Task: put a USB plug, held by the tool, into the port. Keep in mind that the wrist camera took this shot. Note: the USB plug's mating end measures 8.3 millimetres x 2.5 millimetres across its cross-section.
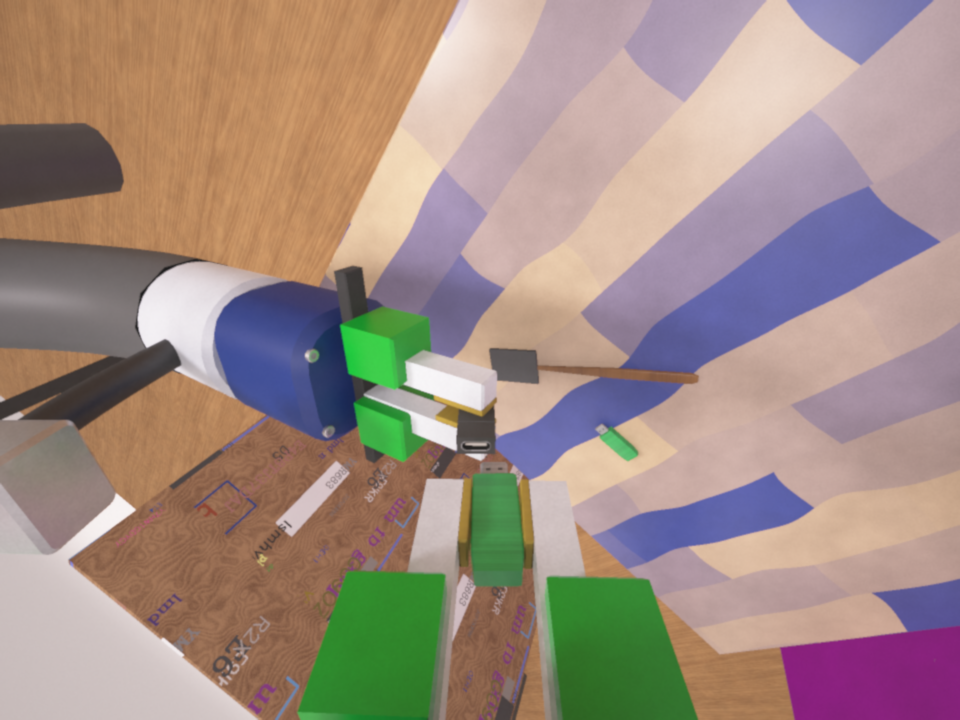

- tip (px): [493, 464]
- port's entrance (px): [475, 446]
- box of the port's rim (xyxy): [461, 442, 489, 449]
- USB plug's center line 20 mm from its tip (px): [495, 516]
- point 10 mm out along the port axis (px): [475, 468]
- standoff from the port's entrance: 4.3 mm
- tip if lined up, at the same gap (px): [475, 455]
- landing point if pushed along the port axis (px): [493, 455]
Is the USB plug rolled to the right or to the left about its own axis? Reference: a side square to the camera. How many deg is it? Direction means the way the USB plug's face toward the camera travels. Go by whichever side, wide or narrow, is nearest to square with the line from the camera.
2 deg right
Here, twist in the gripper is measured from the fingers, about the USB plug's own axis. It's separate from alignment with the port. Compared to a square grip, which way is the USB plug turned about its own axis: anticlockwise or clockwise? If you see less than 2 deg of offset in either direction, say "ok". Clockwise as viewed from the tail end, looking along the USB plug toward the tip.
ok
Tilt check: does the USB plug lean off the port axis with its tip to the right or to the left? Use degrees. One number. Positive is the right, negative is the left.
0
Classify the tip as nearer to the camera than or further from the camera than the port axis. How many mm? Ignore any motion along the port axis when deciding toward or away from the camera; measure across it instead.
3.7 mm further
